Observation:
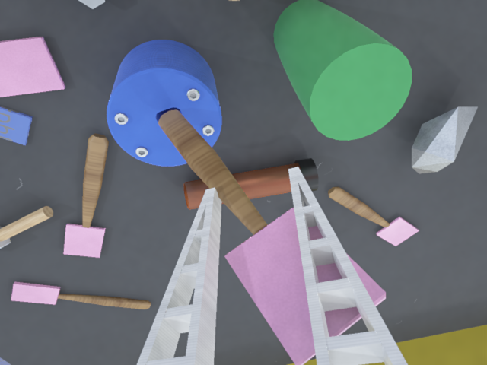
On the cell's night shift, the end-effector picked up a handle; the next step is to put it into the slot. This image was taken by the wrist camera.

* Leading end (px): (167, 115)
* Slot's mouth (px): (168, 115)
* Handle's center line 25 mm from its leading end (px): (184, 137)
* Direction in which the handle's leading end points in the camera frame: [-0.49, -0.55, 0.67]
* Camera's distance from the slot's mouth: 18.8 cm
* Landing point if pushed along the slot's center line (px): (167, 112)

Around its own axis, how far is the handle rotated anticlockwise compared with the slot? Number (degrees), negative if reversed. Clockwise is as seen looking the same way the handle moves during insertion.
3.3

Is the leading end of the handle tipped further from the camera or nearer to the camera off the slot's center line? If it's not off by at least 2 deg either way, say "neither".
Further

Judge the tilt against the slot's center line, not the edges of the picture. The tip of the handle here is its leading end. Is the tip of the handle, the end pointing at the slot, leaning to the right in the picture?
No

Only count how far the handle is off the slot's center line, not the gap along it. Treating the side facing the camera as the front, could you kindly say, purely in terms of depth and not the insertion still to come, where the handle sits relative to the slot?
In front of it

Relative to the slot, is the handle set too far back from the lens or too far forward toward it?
Too far forward toward the lens, 2.0 mm.

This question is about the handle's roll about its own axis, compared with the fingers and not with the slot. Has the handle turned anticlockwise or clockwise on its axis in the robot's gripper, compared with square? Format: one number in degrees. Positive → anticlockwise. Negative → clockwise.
-1.8
